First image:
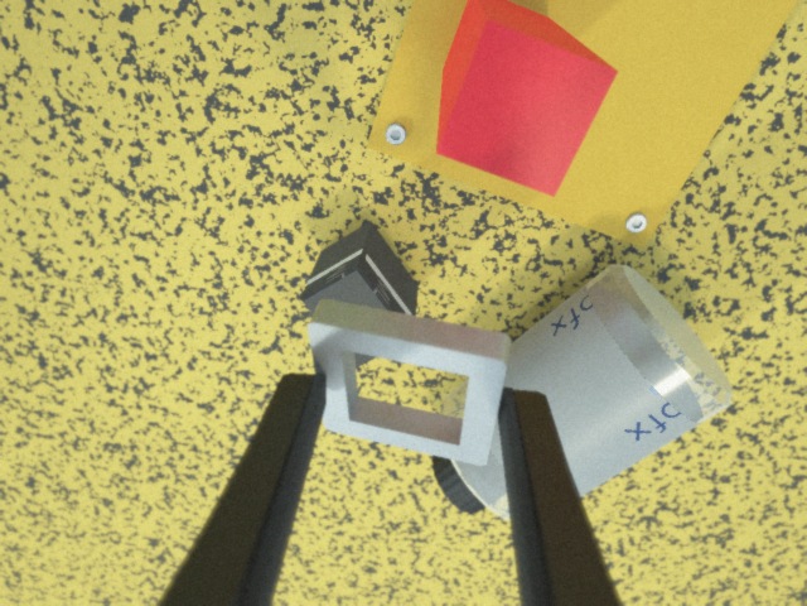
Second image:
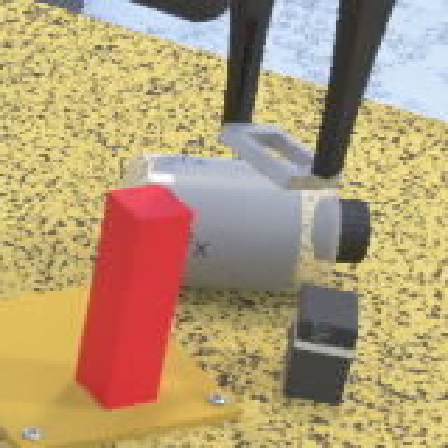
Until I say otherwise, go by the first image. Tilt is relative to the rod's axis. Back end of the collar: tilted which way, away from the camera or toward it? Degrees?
Away from the camera, 15°
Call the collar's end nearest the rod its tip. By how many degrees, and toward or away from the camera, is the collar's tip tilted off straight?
15 degrees, toward the camera.
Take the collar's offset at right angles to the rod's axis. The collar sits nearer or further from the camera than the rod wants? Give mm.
Further, 34.3 mm.
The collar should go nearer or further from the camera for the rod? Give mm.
Nearer, 34.3 mm.
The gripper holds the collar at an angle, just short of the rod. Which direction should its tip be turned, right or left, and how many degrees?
Left, 12 degrees
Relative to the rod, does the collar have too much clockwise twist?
No.
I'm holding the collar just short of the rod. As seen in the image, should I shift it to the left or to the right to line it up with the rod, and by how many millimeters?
To the right, 15.7 mm
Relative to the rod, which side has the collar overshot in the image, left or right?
Left
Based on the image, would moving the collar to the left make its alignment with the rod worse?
Yes
